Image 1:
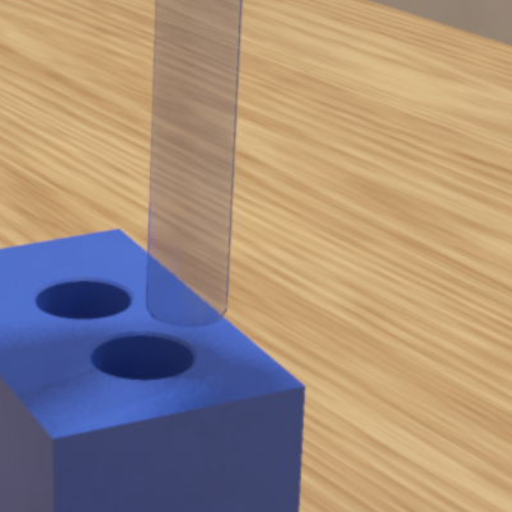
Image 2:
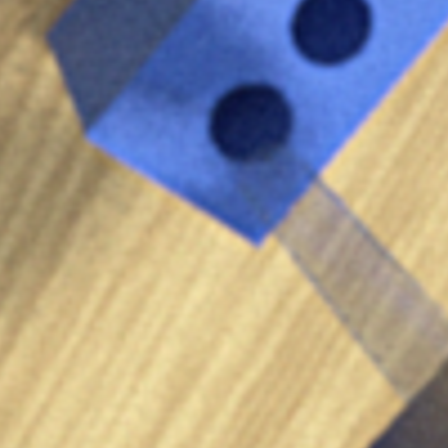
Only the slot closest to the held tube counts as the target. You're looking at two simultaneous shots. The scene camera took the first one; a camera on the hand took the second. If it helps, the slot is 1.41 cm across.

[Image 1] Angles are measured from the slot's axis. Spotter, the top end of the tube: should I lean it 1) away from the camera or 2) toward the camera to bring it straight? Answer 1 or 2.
2
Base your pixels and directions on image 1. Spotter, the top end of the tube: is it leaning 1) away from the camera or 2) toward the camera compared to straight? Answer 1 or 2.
1
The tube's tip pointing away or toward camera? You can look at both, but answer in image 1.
toward
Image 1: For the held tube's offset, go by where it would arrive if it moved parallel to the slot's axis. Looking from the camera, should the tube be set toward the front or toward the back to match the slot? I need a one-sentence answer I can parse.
It should be set toward the back.
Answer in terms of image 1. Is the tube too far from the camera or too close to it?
Too close to the camera, by 1.2 mm.
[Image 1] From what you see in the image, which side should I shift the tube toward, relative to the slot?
The left
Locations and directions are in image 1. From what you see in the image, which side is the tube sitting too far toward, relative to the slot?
The right
